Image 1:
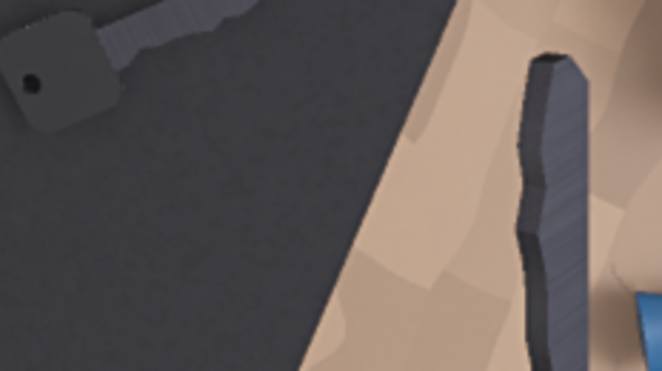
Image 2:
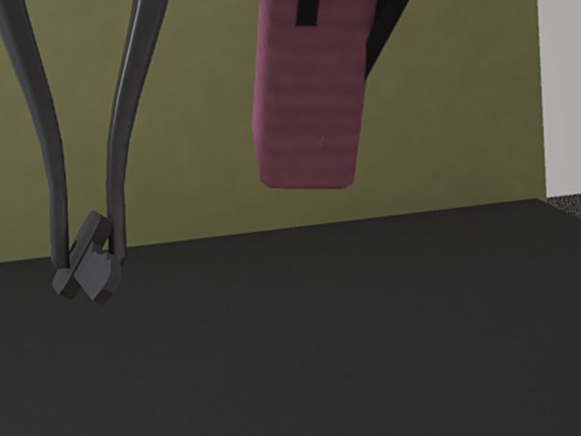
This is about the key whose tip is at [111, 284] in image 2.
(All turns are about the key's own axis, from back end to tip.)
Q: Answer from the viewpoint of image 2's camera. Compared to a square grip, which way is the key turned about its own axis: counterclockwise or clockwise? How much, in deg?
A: 30 deg clockwise
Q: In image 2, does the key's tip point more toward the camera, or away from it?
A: toward
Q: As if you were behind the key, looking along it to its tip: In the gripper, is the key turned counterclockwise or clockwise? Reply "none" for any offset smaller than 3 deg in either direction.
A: counterclockwise
